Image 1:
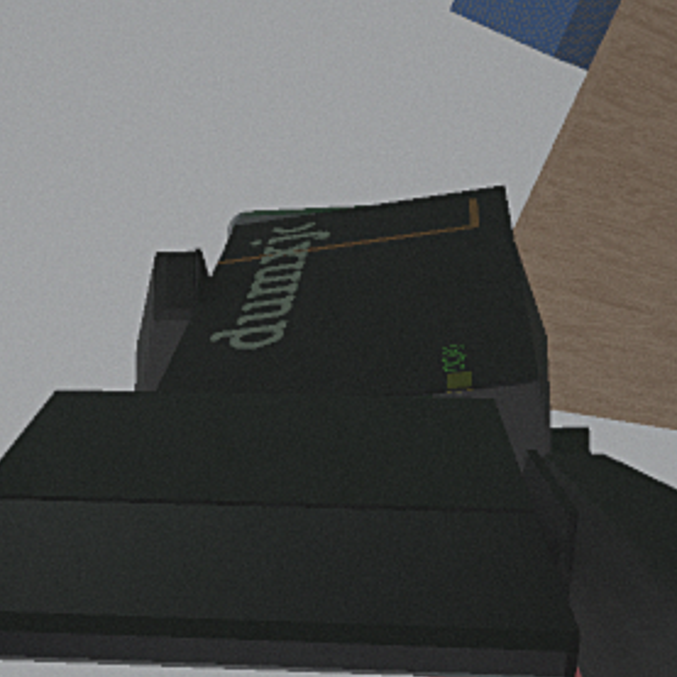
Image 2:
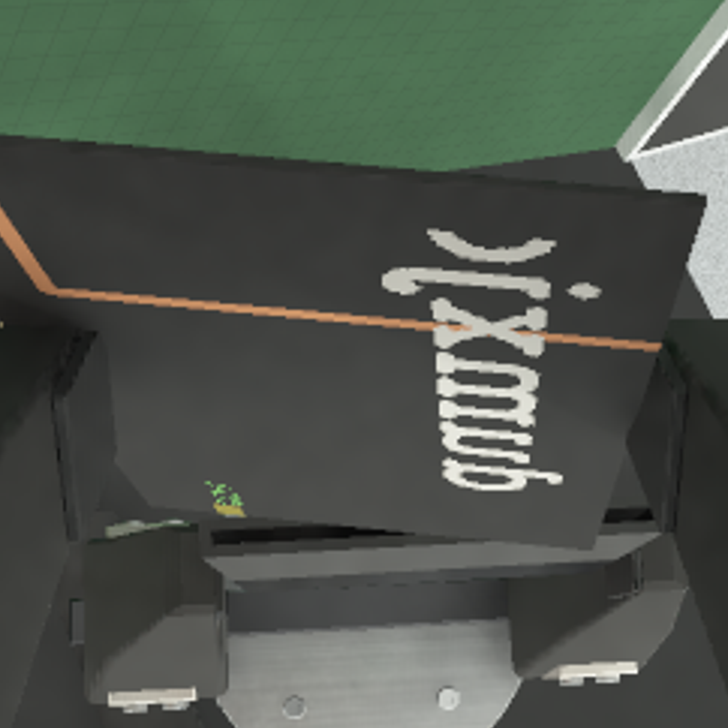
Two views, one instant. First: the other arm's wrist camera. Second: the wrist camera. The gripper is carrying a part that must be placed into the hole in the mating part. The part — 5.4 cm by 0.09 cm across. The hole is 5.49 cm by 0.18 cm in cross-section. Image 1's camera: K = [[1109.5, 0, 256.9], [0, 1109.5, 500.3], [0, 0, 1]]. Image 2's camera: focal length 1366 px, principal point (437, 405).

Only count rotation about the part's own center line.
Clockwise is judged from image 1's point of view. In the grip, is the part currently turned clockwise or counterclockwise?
counterclockwise
